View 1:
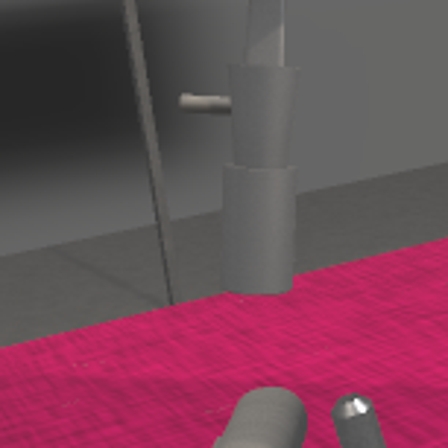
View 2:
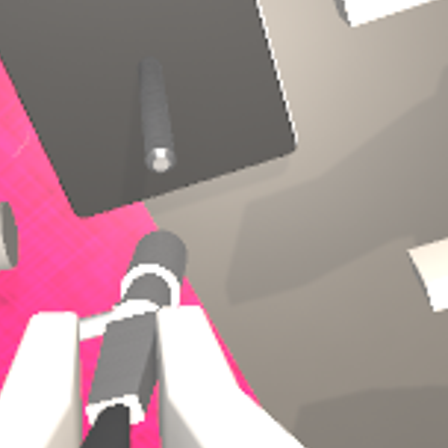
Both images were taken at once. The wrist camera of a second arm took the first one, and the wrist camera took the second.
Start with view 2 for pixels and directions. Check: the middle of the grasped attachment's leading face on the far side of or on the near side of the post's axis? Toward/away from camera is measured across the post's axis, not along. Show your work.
View 2: leading end at (161, 254), post at (161, 164)
View 1: leading end at (255, 288), post at (348, 398)
Let g be the gap along the axis, d the offset away from view 2's camera, and s the offset to the right in view 2
s ≈ -2.2 mm
In view 2 it looks 18.4 mm out along the axis: 0.54 g + 0.84 d + 0.01 s = 18.4
In view 1 it looks 20.0 mm out along the axis: 0.93 g + 0.1 d - 0.36 s = 20.0
Solving: g = 19.7 mm, d = 9.3 mm
Answer: far side

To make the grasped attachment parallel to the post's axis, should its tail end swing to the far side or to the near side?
far side
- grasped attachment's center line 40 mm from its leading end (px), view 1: (266, 19)
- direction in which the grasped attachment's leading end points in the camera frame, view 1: [-0.05, 0.99, 0.16]
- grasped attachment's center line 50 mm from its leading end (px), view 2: (123, 383)
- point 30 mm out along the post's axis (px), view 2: (171, 250)
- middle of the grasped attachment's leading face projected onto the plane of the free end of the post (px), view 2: (155, 199)
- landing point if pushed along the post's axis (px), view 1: (294, 404)

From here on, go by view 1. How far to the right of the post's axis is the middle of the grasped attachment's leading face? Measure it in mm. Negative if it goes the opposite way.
-8.1

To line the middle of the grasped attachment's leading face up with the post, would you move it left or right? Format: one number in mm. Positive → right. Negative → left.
8.1
